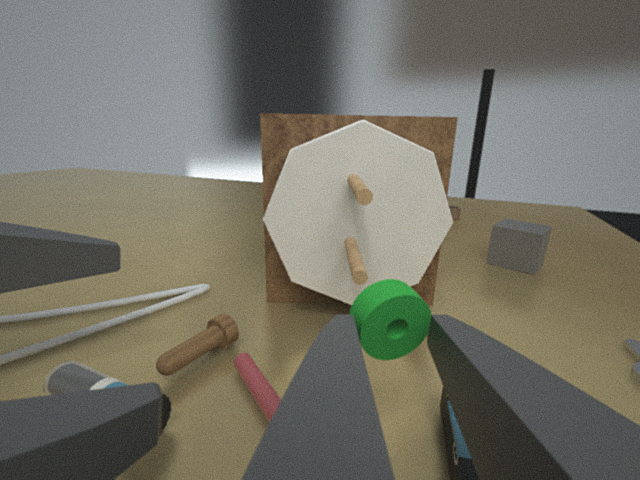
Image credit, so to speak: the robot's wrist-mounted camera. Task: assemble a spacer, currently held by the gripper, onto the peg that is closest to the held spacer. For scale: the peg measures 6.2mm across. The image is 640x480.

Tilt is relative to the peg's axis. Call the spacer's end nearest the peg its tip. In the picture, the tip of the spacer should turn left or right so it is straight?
right

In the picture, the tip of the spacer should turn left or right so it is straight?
right

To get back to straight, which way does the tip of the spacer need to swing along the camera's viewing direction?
Away from the camera

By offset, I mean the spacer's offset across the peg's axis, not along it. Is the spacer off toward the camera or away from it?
away

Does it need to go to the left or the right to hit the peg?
left

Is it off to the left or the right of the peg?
right

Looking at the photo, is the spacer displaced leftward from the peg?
No
